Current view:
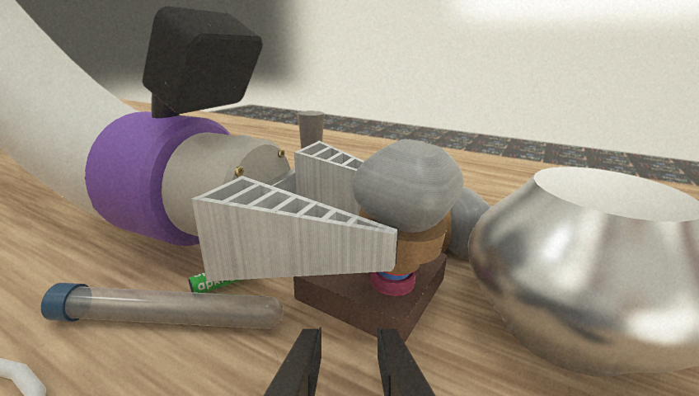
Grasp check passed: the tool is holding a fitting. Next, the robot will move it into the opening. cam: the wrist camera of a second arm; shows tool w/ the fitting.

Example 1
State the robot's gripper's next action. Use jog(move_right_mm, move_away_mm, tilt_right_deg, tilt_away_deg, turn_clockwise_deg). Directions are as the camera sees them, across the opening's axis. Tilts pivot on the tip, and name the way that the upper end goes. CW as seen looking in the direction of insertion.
jog(0.6, 7.0, -5, 0, 0)

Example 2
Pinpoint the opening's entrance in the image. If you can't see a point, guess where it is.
[393, 269]

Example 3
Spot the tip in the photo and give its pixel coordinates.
[392, 269]

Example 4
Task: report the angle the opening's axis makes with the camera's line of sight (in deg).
55.4 deg

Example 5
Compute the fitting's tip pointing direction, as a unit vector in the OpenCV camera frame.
[-0.11, 0.90, 0.42]

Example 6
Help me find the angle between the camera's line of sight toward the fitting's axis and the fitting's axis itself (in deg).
55.1 deg

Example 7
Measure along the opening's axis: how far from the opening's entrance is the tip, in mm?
4.5 mm

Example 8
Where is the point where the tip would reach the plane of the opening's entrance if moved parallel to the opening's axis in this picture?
[391, 277]

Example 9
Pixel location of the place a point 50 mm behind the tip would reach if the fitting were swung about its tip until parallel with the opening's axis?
[400, 170]
